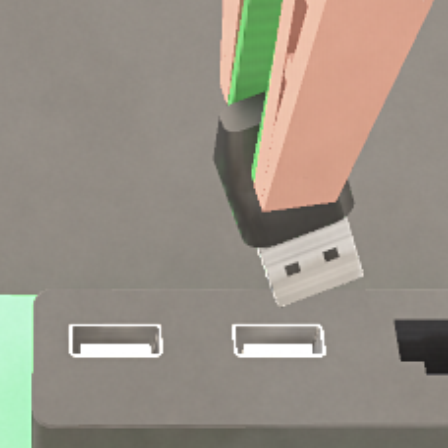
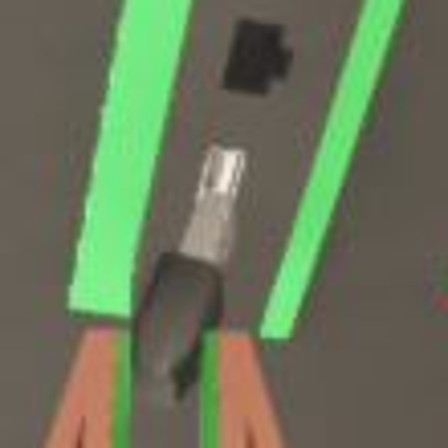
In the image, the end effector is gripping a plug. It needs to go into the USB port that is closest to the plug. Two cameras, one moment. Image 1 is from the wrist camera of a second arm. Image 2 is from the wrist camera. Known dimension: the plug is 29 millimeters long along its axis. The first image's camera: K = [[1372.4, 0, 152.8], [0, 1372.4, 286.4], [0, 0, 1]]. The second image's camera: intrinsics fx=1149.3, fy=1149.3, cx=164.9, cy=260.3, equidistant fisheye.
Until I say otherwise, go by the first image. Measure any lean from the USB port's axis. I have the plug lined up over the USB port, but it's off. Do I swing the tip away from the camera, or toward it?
Away from the camera.
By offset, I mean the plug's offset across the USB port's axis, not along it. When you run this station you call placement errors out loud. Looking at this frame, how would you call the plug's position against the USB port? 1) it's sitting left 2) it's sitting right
2
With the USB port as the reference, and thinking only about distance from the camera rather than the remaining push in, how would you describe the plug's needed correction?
Closer to the camera
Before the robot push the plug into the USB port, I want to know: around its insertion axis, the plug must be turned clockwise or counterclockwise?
Clockwise
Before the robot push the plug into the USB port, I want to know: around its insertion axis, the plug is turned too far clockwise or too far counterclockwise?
Too far counterclockwise
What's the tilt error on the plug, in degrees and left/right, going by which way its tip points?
25° right
